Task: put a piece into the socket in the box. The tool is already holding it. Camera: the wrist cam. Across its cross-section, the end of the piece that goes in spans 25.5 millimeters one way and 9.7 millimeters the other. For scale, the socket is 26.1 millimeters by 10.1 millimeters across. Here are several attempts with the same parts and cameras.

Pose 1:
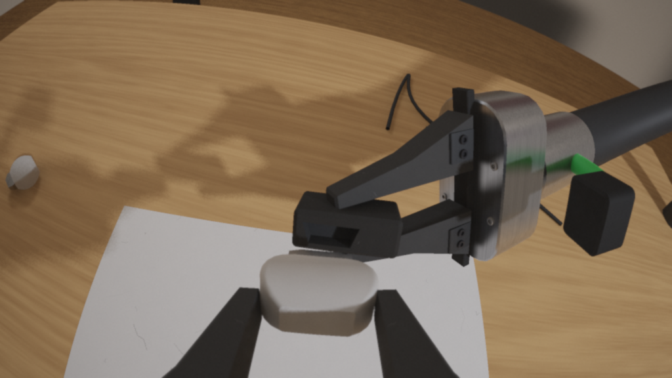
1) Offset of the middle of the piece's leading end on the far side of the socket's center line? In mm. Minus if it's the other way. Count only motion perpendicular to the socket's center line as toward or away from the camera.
4.4

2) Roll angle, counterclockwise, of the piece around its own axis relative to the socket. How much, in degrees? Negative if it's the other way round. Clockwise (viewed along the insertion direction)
0

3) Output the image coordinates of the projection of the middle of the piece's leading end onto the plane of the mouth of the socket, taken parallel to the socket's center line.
(323, 243)

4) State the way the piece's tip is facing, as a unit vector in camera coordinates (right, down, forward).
[-0.01, -0.31, 0.95]

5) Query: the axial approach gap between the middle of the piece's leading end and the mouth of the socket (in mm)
13.6

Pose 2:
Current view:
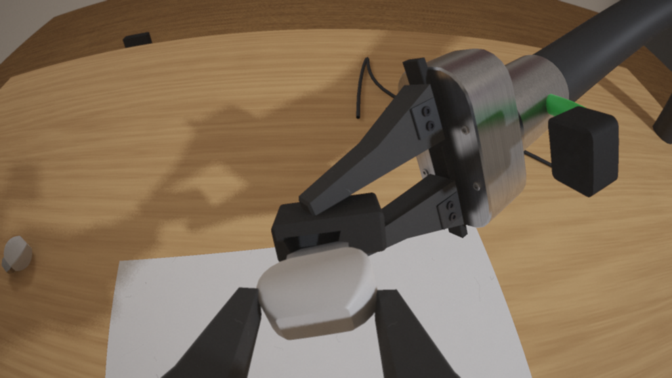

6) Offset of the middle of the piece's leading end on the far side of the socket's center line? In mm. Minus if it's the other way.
-1.0

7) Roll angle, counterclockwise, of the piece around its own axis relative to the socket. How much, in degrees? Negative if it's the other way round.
7

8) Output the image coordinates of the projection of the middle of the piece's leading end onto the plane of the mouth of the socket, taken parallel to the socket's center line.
(321, 243)

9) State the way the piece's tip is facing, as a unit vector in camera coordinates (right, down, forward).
[0.01, -0.40, 0.92]

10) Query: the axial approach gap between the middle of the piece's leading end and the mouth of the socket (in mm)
7.2

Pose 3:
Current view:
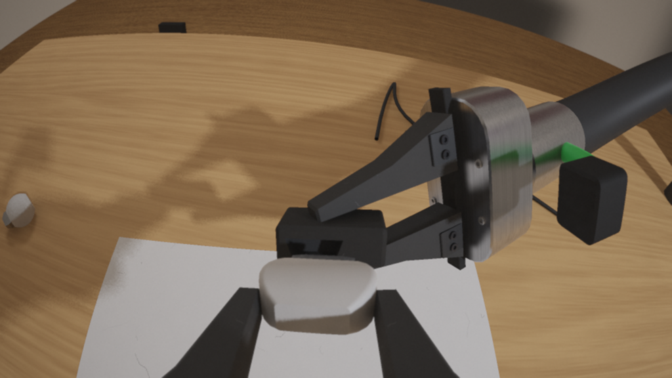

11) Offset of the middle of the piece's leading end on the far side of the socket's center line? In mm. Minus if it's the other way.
0.6

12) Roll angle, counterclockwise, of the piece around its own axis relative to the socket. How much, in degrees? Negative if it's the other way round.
0

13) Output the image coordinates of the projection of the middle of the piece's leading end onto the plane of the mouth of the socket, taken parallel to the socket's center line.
(326, 253)

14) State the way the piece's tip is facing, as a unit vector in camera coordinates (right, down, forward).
[0.06, -0.24, 0.97]

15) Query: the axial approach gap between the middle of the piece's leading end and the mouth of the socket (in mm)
7.8

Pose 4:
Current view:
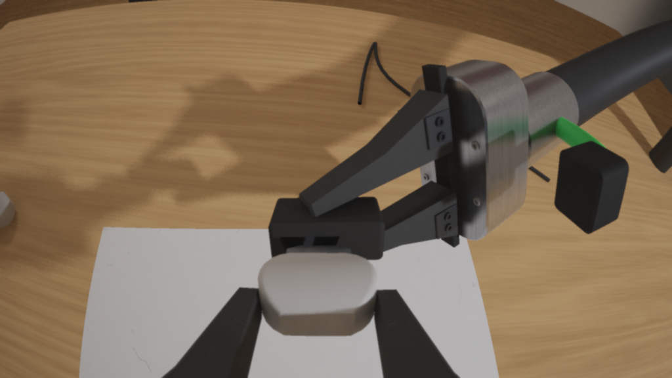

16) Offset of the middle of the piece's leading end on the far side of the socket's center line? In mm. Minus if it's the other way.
-0.5

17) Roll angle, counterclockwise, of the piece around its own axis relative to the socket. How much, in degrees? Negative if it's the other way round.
-1

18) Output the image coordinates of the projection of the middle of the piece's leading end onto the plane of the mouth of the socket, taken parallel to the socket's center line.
(319, 246)

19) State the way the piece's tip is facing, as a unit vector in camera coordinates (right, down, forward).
[-0.03, -0.39, 0.92]

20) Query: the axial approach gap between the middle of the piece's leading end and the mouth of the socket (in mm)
4.1
